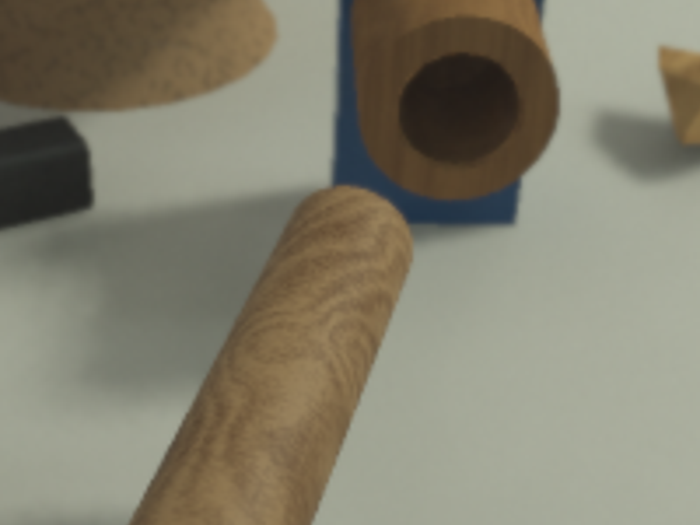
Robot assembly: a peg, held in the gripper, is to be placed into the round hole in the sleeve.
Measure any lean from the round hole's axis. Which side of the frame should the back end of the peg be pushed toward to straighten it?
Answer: Right

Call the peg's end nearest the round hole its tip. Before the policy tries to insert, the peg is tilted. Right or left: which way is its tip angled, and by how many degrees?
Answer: Right, 15 degrees

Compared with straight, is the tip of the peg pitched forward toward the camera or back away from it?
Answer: The tip is pitched back away from the camera.

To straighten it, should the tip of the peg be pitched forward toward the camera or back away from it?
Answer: The tip should be pitched forward toward the camera.
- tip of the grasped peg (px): (349,244)
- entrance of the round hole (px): (459,112)
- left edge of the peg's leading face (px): (287,245)
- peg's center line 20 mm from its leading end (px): (302,347)
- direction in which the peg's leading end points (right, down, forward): [0.24, -0.61, 0.75]
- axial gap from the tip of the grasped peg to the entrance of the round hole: 28 mm
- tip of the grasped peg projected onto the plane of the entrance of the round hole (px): (341,119)
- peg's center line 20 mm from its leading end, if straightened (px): (356,356)
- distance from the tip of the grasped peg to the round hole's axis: 14 mm
